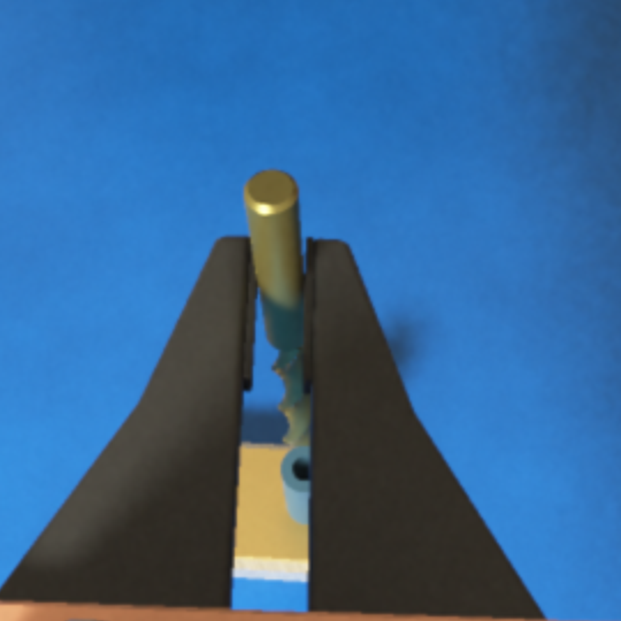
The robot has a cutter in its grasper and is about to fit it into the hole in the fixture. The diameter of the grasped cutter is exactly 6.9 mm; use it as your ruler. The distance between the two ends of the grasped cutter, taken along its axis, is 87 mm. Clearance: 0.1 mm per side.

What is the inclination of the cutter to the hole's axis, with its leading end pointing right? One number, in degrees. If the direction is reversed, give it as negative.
0

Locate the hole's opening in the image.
[304, 468]

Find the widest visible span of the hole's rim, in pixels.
26 px

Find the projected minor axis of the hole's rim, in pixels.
25 px

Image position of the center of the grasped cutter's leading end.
[298, 439]

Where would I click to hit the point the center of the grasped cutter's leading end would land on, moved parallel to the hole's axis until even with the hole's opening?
[306, 517]

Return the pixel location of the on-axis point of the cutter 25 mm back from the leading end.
[293, 391]

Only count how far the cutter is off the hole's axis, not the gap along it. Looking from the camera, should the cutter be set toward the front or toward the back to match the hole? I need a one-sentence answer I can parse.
It should be set toward the back.

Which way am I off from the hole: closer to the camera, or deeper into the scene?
Closer to the camera.
